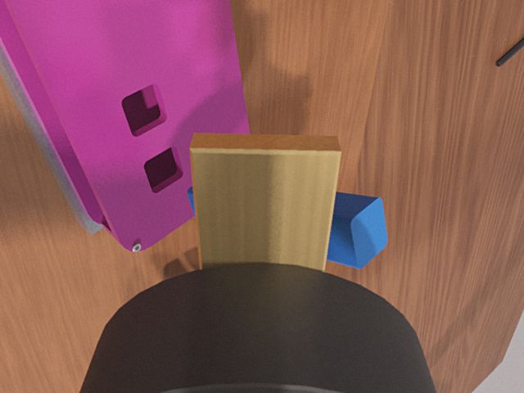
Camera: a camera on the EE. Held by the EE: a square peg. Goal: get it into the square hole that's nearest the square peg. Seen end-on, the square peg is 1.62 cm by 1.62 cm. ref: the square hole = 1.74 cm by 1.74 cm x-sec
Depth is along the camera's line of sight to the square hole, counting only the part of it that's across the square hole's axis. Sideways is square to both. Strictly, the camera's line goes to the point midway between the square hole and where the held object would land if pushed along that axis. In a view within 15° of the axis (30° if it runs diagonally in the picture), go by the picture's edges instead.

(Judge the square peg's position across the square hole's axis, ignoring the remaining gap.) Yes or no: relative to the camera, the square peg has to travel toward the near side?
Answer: Yes

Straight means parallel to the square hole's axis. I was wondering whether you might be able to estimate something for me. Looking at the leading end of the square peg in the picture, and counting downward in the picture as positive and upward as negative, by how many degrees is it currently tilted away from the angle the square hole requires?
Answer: +12.4°

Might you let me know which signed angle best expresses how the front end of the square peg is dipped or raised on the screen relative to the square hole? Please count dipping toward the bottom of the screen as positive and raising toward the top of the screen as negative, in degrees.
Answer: +12.4°

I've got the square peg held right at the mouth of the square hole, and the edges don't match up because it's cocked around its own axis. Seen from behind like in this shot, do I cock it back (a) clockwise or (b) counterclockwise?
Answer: b

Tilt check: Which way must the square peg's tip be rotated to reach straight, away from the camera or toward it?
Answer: The tip must be rotated 11.7° toward the camera.

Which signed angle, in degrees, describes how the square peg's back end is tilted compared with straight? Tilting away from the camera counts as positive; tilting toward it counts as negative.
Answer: -11.7°

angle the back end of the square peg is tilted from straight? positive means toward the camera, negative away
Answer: +11.7°

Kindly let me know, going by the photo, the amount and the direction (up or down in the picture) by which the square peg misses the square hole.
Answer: Down, 1.0 mm

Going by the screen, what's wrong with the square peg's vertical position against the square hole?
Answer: It's low
